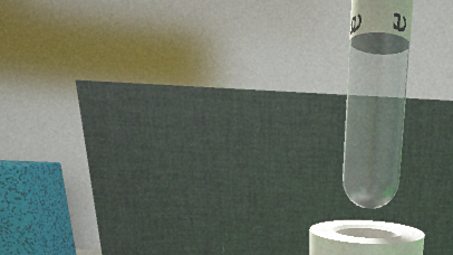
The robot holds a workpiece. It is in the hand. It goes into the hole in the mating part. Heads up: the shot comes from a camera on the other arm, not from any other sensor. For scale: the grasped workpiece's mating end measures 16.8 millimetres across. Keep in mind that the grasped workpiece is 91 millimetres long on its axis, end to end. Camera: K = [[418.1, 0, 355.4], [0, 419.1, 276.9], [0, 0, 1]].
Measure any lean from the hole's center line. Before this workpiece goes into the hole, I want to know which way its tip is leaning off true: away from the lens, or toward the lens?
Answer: Toward the lens
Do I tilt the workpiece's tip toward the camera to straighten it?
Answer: No.
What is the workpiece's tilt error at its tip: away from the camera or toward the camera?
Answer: The tip is off by 7° toward the camera.
